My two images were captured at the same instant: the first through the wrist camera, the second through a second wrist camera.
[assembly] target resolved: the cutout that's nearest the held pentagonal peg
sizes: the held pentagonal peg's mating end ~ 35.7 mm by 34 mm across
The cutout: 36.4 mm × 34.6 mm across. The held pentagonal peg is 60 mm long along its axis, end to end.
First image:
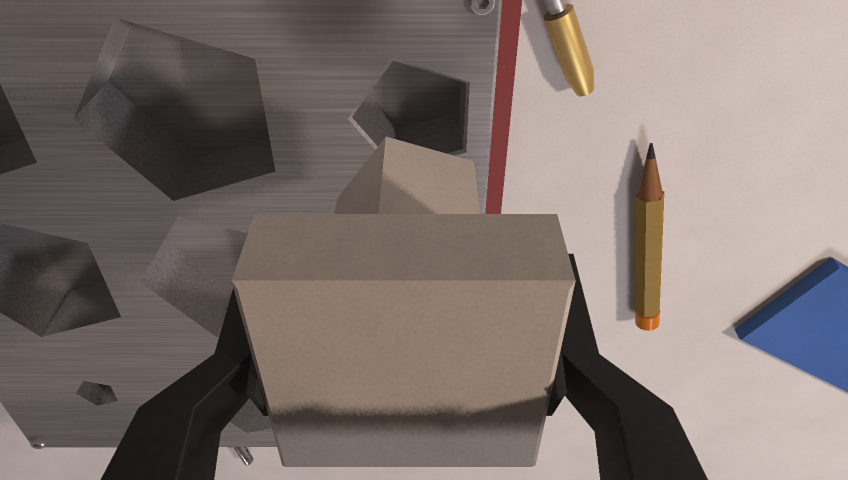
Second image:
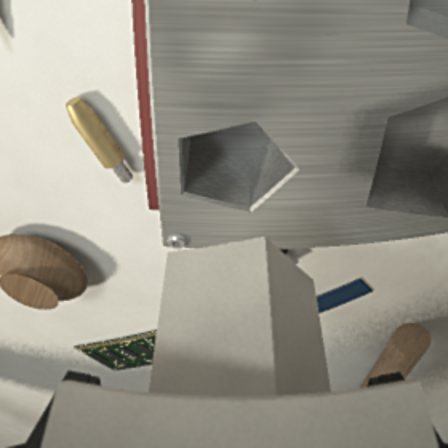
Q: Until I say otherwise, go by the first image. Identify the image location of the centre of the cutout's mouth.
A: (414, 118)
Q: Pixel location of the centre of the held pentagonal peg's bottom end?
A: (411, 195)
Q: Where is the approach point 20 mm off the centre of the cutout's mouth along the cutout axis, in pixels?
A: (413, 153)
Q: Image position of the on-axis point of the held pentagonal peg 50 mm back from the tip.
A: (407, 348)
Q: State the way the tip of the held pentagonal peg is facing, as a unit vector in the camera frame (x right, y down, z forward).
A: [0.00, -0.64, 0.77]
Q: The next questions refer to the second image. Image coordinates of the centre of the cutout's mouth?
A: (233, 169)
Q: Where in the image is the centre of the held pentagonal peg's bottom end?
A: (234, 278)
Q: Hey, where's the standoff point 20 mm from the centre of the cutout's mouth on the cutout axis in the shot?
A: (233, 216)
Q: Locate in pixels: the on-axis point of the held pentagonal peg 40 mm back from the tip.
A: (235, 431)
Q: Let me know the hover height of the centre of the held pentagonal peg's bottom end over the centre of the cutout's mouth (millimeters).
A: 40.9 mm
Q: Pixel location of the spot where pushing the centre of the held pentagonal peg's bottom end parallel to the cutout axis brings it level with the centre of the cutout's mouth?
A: (233, 170)
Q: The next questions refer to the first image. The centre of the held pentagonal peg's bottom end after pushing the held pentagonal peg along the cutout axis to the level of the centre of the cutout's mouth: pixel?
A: (413, 118)
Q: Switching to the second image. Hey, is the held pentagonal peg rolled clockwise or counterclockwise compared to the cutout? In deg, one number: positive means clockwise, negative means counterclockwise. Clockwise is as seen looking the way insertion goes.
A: 0
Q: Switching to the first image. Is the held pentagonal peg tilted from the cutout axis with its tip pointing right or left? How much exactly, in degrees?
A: 0 deg
